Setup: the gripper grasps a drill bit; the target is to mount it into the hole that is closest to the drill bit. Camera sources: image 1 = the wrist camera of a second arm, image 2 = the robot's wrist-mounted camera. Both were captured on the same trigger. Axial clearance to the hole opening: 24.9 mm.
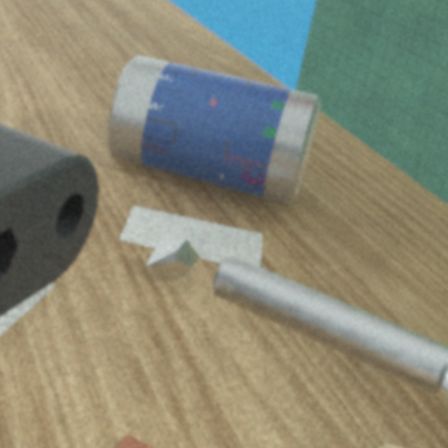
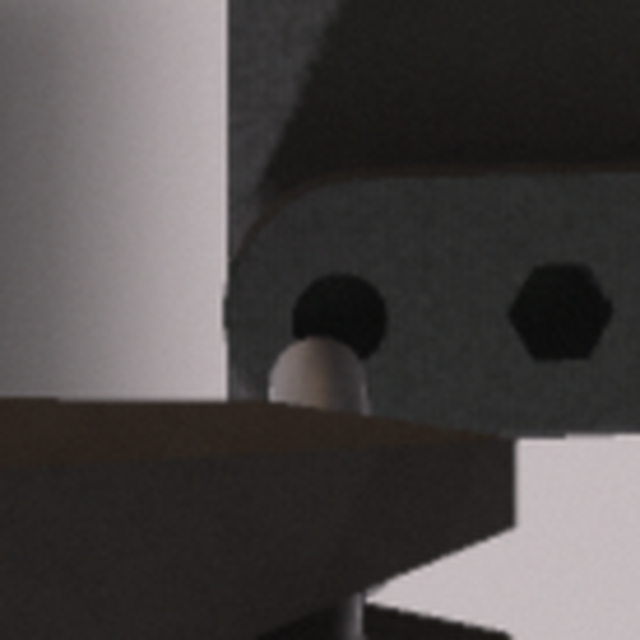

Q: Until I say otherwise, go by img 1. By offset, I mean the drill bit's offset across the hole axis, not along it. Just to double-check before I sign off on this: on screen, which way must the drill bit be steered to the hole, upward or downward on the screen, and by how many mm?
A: Downward, 1.0 mm
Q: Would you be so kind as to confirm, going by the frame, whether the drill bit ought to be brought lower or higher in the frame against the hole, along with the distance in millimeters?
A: Lower, 1.0 mm
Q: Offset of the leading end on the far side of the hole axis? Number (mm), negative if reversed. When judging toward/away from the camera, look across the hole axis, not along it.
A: 1.7
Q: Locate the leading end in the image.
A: (220, 274)
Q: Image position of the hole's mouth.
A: (70, 215)
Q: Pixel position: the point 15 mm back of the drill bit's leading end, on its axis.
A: (323, 319)
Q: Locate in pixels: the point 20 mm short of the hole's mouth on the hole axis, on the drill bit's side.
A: (183, 265)
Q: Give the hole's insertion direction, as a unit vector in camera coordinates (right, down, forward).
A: [-0.79, -0.31, 0.53]
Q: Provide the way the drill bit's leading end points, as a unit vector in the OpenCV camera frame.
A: [-0.79, -0.31, 0.53]
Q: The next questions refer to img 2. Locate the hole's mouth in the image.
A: (340, 320)
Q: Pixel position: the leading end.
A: (317, 381)
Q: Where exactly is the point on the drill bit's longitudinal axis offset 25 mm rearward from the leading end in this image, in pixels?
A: (321, 467)
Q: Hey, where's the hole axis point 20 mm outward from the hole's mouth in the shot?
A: (345, 367)
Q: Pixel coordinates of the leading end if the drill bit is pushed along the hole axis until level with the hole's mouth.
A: (314, 321)
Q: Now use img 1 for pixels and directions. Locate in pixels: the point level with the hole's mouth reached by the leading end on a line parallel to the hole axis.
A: (77, 211)
